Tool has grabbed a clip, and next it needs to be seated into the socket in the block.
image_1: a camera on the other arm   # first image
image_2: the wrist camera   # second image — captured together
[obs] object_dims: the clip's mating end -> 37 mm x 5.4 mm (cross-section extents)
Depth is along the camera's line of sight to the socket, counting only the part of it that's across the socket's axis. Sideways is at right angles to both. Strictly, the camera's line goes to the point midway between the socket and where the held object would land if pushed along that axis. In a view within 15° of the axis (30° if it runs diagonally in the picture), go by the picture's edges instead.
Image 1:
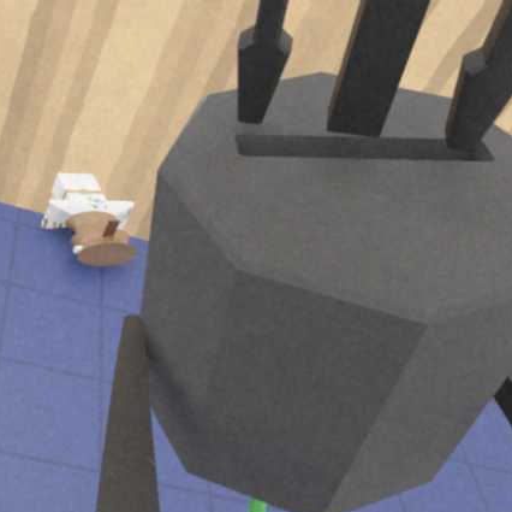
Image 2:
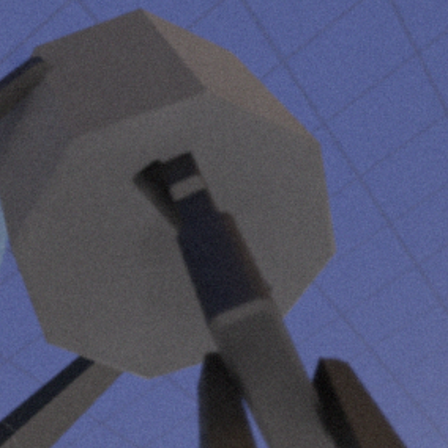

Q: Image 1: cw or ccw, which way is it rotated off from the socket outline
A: cw
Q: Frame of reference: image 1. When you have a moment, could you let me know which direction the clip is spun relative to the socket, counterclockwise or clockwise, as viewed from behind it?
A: Clockwise
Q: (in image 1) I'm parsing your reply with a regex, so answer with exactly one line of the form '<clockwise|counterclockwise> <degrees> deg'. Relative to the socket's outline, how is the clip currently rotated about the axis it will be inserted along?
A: clockwise 13 deg
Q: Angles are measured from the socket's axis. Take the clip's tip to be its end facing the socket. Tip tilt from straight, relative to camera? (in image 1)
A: 4° away from the camera.
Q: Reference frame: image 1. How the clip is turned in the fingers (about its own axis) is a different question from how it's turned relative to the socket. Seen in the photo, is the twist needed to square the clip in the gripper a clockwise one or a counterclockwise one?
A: It's a clockwise twist.
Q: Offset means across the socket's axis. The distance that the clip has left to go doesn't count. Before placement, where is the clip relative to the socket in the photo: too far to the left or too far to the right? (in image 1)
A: It's too far to the left.
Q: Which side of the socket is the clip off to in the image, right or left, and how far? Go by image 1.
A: Left, 2.4 mm
